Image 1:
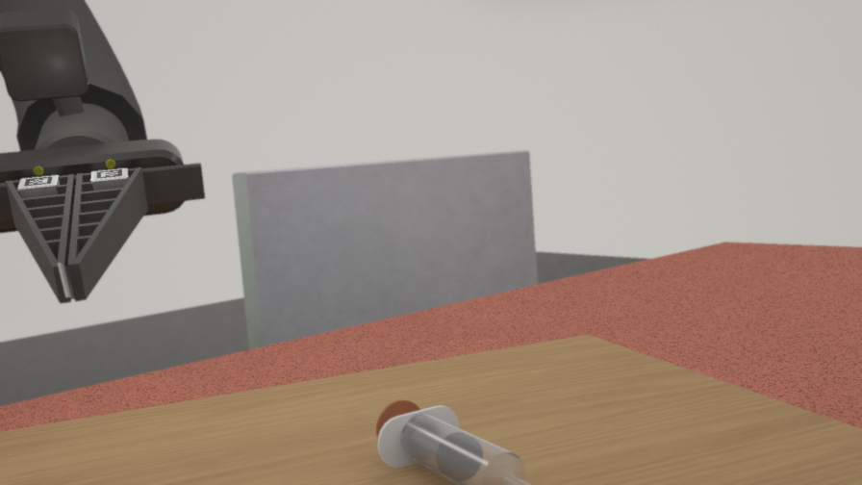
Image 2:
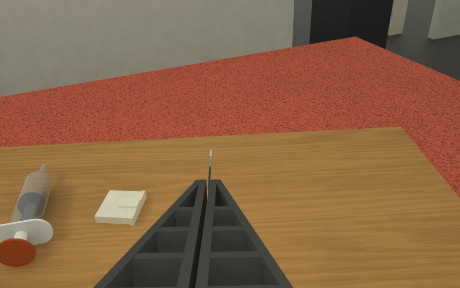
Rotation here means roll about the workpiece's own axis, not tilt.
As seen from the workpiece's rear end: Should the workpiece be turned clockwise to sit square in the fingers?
no
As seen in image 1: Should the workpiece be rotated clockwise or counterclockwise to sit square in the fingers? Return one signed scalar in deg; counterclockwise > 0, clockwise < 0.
-5.3
